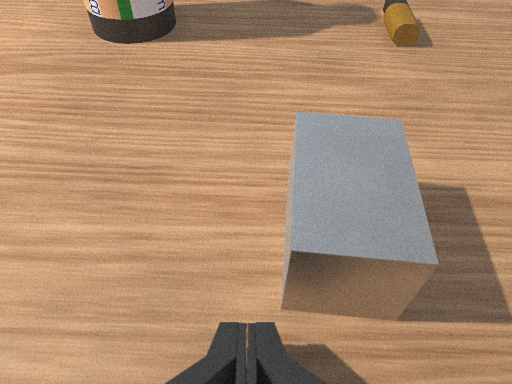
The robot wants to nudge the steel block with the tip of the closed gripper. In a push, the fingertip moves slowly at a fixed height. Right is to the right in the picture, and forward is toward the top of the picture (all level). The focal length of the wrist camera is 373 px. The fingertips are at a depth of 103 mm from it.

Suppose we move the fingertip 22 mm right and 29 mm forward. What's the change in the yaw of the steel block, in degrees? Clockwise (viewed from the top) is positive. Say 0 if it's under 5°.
0

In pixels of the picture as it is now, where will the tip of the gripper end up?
[314, 263]

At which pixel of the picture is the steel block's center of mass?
[343, 211]
